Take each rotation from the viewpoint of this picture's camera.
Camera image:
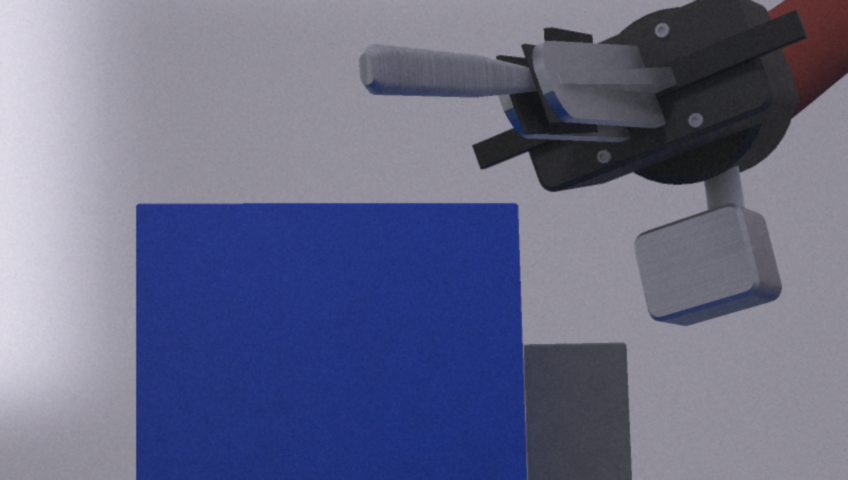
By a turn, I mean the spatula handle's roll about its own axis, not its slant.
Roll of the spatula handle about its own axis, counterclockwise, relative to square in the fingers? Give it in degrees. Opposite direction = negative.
-17.6
